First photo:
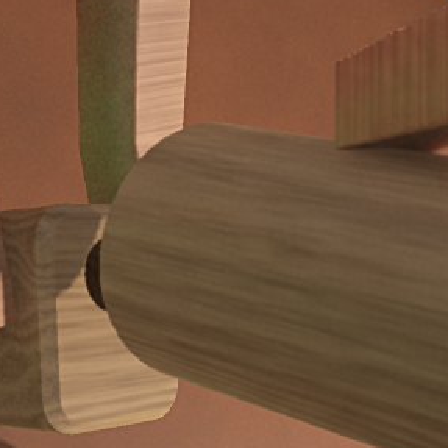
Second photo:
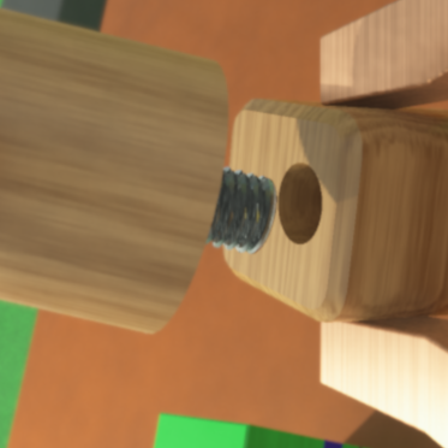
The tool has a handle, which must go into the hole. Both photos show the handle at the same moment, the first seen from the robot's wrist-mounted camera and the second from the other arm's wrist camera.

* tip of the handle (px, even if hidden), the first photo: (156, 240)
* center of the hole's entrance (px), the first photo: (112, 274)
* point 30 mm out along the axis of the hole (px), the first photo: (282, 267)
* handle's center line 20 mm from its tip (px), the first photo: (251, 263)
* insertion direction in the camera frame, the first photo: [-0.69, 0.00, 0.72]
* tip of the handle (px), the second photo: (261, 216)
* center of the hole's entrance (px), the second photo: (299, 203)
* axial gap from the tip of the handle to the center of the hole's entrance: 8.2 mm
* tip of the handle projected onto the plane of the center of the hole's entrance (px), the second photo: (317, 216)
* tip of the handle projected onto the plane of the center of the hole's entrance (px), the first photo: (115, 242)

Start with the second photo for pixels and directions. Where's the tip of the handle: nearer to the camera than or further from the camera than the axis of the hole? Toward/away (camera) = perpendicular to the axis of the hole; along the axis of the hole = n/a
nearer

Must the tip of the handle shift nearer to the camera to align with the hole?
no

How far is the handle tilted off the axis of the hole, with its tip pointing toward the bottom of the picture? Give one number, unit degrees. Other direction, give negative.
13

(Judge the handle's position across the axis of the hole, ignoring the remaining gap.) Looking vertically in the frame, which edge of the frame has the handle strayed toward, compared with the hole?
The bottom edge

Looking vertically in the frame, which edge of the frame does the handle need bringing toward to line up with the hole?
The top edge

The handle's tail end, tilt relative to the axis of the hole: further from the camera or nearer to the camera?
further

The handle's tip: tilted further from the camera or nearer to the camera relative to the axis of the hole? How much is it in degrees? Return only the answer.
9° nearer

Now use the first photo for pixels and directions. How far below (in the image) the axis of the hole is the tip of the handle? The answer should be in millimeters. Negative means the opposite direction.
-4.4

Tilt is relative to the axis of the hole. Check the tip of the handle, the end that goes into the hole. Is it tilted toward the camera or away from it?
Away from it

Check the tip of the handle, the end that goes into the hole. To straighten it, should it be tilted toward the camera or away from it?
Toward the camera
